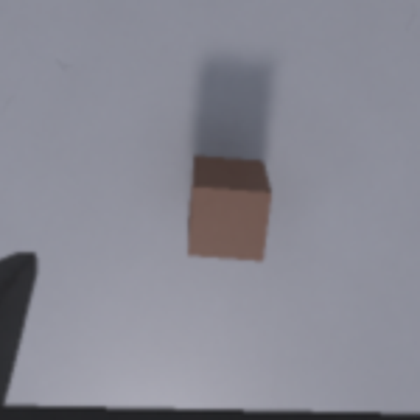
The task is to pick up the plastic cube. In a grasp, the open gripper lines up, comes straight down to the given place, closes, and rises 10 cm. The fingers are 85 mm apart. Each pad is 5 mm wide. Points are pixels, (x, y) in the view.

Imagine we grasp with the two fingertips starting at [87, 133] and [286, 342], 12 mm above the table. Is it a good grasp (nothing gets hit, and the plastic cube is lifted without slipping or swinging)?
No
